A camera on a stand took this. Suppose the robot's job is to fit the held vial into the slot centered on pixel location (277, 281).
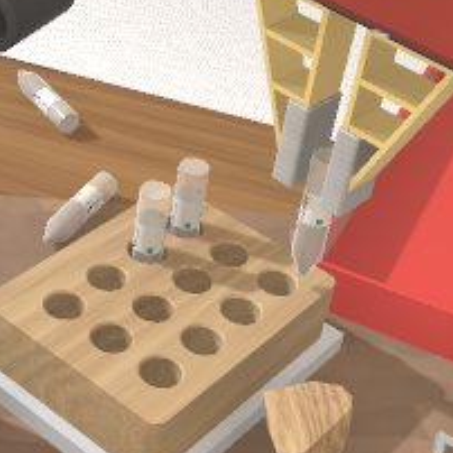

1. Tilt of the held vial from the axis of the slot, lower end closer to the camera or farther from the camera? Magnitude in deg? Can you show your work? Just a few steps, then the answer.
Lower end at [301, 275]
50 mm back along its center line: [327, 163]
If it were straight, that would be at [328, 167]
The difference has a component of 3.8 px farther from the camera
At about 1.57 px/mm, that's 3.8 / 1.57 = 2.4 mm
Its rear end leans asin(2.4 / 50) = 3° that way, so its lower end points closer to the camera
So: 3° closer
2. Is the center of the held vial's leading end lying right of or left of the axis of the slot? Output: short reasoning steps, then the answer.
Lower end at [301, 275], slot at [277, 281]
Gap along the axis ≈ 4.5 mm
Pushed straight in, it lands at [299, 283]
Its miss has a component of 21.7 px right
Scale that way ≈ 2.66 px/mm
Offset = 21.7 / 2.66 = 8.2 mm
So: Right
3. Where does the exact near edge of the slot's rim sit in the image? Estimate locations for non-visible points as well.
[274, 293]
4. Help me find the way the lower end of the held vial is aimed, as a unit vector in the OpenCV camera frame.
[-0.08, 0.80, 0.59]
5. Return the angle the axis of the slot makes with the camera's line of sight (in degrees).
51
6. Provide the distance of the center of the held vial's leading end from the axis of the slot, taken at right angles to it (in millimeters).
8.4
